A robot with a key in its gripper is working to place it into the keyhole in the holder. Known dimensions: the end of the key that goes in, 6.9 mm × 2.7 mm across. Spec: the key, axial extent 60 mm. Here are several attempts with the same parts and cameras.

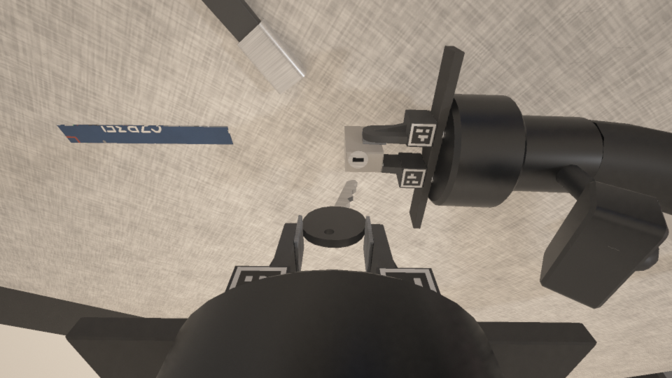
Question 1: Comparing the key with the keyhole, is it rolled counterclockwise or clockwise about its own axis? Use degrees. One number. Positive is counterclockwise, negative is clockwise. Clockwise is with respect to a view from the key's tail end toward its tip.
2

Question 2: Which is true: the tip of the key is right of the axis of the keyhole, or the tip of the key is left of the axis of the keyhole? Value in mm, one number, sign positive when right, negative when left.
-4

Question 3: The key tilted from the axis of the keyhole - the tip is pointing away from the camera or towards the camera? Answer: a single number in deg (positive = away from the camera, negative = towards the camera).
12

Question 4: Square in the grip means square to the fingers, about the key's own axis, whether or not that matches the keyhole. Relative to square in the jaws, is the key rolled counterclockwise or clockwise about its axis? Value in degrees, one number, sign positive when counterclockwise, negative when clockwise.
1

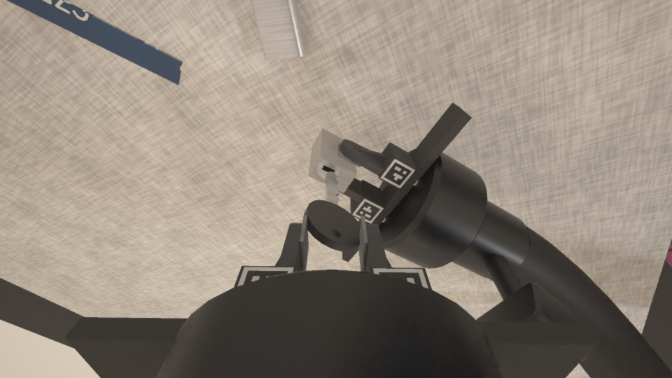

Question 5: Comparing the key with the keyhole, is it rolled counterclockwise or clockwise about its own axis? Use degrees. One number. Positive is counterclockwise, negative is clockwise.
1

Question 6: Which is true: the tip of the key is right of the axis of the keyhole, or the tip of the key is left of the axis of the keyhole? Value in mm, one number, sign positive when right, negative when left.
2

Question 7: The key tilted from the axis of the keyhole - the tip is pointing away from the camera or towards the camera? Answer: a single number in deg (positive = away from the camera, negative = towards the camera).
3

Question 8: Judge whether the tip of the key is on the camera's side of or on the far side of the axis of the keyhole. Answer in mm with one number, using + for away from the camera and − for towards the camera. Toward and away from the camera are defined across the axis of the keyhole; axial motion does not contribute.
2

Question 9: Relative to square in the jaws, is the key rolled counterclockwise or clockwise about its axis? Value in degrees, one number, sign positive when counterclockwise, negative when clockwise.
-28

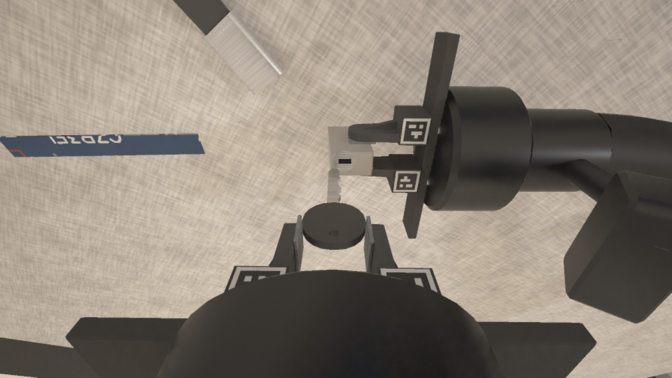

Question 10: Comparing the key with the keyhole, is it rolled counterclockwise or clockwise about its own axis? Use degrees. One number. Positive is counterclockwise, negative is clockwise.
0

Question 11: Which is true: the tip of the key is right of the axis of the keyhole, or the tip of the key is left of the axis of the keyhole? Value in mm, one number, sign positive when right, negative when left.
-6

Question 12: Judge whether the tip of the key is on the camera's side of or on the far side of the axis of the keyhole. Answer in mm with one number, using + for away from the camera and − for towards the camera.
4

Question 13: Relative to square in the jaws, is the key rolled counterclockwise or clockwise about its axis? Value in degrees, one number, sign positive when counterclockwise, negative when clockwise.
0

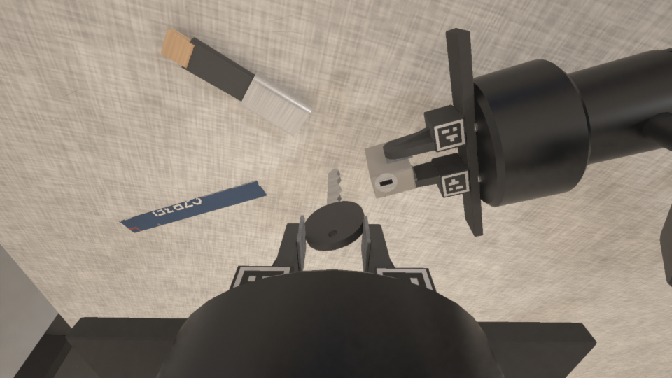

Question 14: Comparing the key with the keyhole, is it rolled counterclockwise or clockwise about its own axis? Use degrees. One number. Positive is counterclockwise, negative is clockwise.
0

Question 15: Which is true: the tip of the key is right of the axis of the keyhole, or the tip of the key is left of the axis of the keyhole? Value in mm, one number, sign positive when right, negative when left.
-28

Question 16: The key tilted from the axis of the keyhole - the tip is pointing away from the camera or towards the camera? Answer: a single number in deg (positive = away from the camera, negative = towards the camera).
0

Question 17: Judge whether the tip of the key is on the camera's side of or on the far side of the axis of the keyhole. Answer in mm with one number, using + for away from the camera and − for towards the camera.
-13

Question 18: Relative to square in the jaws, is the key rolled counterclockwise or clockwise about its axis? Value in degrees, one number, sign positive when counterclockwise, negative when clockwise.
19
